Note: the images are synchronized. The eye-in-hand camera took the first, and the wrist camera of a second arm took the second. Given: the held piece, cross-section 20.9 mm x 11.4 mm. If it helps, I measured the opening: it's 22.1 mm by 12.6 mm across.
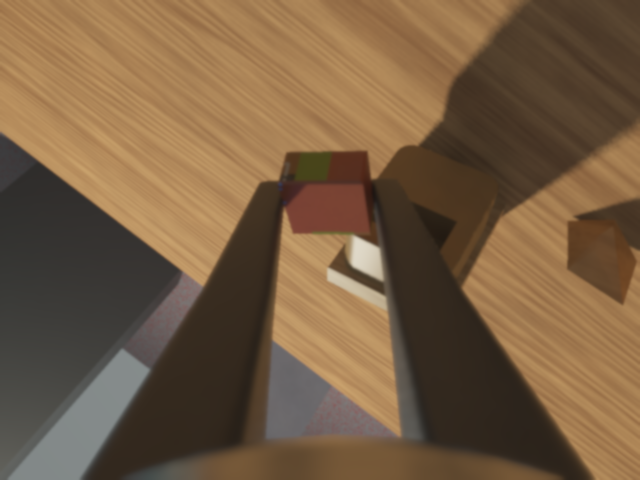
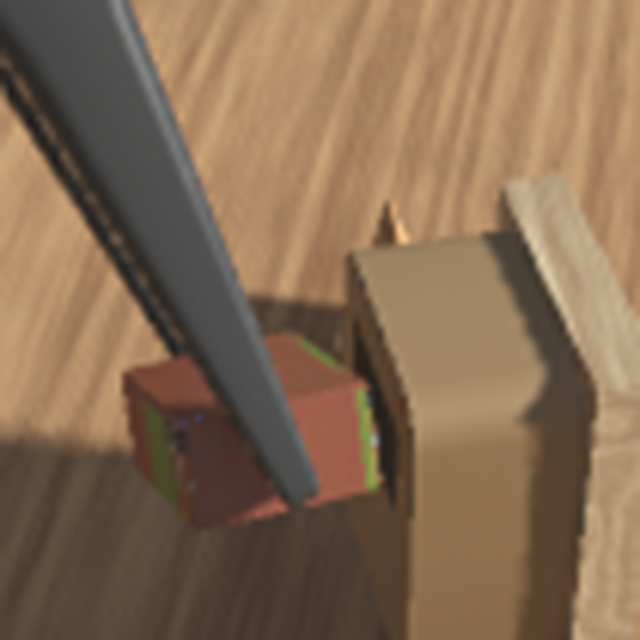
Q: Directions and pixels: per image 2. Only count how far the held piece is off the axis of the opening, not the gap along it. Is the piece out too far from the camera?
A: No

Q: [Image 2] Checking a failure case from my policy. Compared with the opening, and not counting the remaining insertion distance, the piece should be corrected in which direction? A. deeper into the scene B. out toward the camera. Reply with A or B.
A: A

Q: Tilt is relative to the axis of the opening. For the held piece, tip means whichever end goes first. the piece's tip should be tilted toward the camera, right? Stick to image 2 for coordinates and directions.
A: yes

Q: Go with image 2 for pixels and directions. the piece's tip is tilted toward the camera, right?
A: no

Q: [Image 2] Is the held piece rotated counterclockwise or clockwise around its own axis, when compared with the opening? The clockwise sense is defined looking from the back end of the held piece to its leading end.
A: Counterclockwise

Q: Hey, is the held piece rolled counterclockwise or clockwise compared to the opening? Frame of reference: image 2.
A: Counterclockwise

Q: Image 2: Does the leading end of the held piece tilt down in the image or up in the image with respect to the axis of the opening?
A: Up

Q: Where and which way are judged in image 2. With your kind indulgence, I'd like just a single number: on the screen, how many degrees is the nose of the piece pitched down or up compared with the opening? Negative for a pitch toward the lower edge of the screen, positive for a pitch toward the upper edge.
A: +4.9°

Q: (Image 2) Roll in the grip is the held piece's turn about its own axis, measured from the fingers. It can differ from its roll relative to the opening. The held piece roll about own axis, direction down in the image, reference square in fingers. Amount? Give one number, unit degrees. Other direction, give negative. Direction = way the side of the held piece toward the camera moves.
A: 9.0

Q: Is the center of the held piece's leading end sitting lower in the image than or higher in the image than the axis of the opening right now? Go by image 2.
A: Higher

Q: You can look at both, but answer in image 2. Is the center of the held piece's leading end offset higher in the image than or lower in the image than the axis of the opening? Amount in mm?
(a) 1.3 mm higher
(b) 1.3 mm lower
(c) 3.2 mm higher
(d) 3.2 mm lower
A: a
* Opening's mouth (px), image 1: [413, 220]
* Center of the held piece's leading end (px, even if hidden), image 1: [334, 219]
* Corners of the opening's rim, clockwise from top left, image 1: [389, 191], [457, 221], [439, 252], [368, 219]
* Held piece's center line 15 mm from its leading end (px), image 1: [325, 180]
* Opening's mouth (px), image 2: [374, 412]
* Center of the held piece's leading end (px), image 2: [339, 406]
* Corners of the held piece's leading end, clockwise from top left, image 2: [300, 337], [368, 384], [379, 479], [311, 425]
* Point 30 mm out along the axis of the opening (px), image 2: [116, 450]
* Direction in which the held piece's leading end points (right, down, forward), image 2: [0.95, -0.22, 0.23]
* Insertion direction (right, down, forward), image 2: [0.99, -0.14, 0.09]
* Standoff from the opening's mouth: 8.0 mm
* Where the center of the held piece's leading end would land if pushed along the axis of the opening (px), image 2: [413, 395]
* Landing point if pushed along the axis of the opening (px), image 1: [333, 236]

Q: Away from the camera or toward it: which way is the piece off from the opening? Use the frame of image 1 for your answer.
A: toward

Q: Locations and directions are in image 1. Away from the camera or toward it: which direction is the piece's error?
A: Toward the camera.

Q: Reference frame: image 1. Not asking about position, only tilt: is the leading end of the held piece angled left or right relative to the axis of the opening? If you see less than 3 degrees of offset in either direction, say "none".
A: Right

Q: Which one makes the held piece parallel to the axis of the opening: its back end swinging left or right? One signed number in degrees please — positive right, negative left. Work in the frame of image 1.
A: 9.3
